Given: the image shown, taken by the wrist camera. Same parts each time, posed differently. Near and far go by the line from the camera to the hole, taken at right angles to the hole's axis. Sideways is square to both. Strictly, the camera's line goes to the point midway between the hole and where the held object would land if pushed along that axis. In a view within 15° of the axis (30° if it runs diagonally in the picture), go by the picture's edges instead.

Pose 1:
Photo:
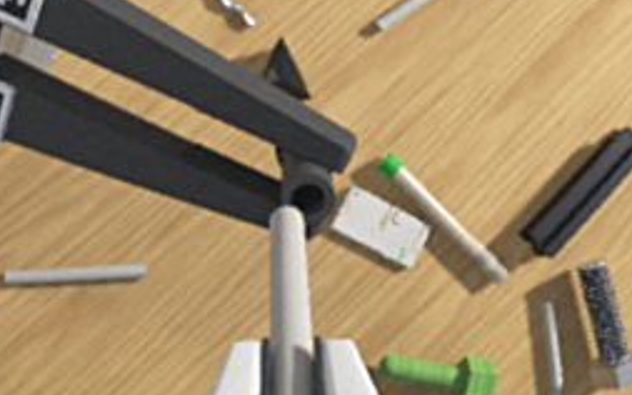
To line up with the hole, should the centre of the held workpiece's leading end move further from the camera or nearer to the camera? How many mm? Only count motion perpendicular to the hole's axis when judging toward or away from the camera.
further, 1.5 mm
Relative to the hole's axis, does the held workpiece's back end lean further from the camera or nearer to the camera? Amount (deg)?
further, 1°
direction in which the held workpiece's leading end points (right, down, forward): [-0.02, -0.32, 0.95]
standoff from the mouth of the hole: 15.4 mm

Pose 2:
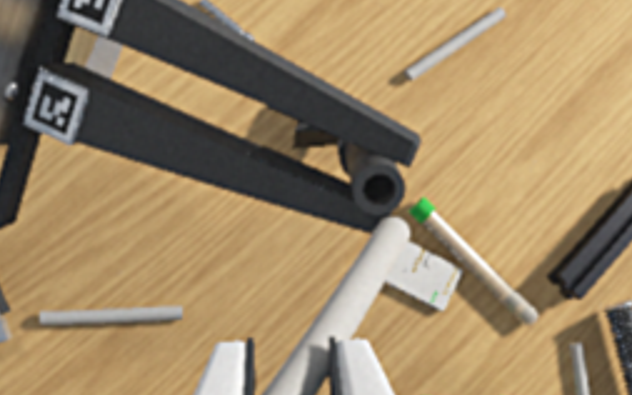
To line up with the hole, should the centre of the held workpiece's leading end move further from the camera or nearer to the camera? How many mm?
nearer, 1.7 mm
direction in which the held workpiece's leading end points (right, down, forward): [0.36, -0.28, 0.89]
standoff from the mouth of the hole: 27.2 mm

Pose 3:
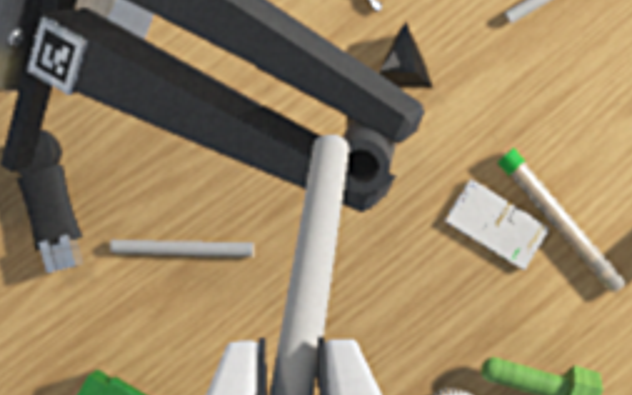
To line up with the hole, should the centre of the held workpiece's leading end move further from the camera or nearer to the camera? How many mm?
further, 7.1 mm
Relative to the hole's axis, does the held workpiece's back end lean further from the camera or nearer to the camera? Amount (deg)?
further, 19°
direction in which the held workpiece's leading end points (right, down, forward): [0.14, -0.62, 0.77]
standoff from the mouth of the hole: 14.0 mm

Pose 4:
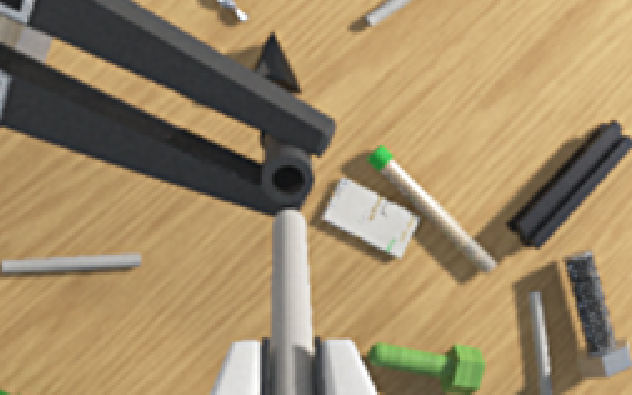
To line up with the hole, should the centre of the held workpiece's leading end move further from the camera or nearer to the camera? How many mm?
0.0 mm
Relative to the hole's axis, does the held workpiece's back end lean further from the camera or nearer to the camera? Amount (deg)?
0°
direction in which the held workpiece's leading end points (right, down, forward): [-0.01, -0.30, 0.95]
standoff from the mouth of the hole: 26.9 mm

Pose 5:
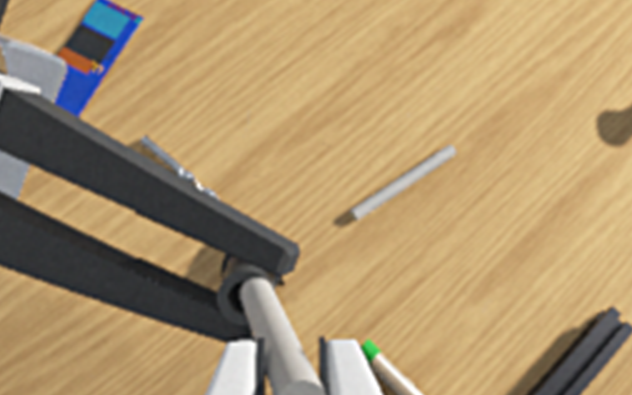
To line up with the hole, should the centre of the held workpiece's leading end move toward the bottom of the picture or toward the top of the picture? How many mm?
down, 2.2 mm
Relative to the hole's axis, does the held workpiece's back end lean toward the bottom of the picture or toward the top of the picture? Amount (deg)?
0°
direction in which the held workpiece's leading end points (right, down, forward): [-0.12, -0.01, 0.99]
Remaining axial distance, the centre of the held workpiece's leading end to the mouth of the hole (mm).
Unclear from nearly end-on: roughly 0 to 9 mm. A side view would help.

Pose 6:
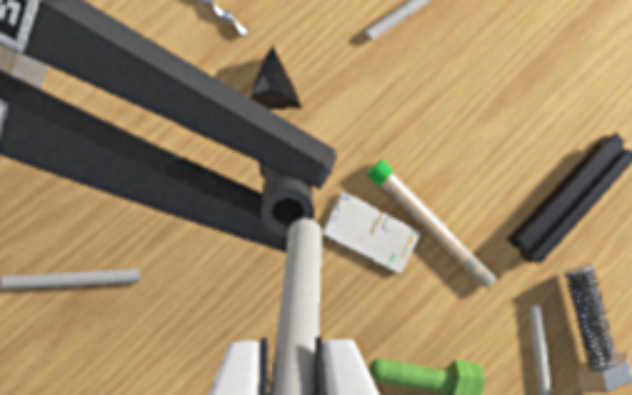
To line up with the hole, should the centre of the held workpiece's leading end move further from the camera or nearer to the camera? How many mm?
further, 4.4 mm
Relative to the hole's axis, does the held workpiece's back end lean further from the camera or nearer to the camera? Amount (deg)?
nearer, 2°
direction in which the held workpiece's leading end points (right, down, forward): [0.05, -0.27, 0.96]
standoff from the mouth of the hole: 21.8 mm

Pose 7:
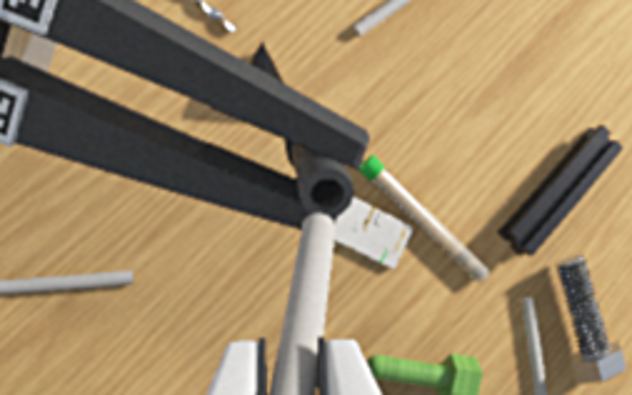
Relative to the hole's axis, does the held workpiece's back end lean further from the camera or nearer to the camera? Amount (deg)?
nearer, 2°
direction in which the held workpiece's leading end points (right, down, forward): [0.10, -0.29, 0.95]
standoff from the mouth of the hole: 19.8 mm

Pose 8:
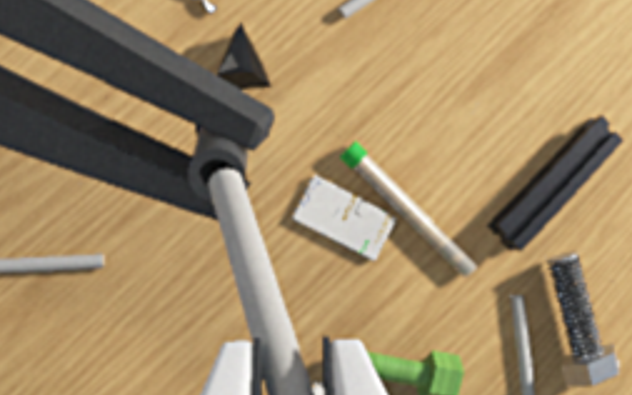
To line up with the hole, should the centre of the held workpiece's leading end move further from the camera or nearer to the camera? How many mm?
further, 2.8 mm
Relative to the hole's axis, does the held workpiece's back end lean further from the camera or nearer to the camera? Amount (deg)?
further, 9°
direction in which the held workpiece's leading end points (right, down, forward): [-0.22, -0.48, 0.85]
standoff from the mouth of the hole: 10.3 mm
